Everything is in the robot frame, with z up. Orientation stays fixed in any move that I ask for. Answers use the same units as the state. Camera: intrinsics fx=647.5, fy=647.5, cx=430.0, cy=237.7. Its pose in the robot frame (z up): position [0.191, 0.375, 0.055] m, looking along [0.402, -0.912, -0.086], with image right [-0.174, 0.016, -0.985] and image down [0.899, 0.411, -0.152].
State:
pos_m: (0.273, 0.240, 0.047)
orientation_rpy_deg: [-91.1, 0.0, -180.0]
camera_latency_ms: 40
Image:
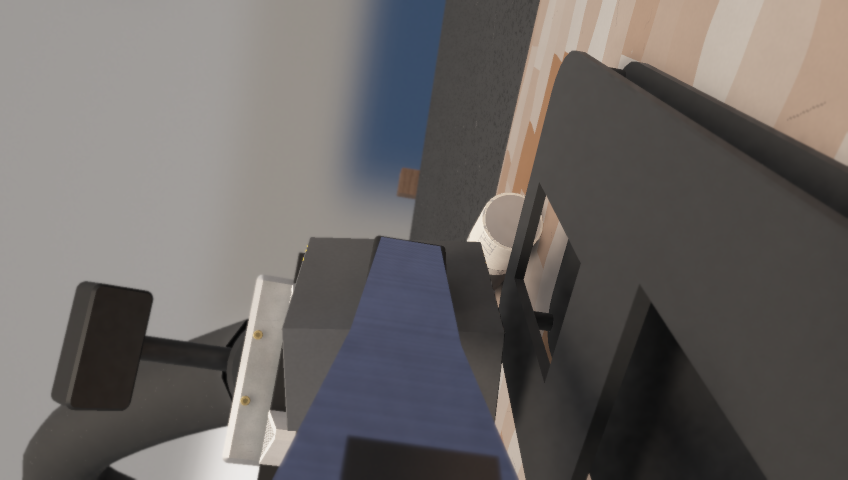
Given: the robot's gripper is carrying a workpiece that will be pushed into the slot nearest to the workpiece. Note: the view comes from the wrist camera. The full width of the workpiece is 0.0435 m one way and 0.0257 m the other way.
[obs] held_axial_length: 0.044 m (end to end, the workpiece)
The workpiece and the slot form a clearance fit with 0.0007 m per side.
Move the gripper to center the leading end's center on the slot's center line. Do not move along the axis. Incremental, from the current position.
(-0.019, 0.004, 0.000)
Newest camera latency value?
40 ms
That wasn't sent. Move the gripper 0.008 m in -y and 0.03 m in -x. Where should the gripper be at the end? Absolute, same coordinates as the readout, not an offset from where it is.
(0.243, 0.232, 0.047)
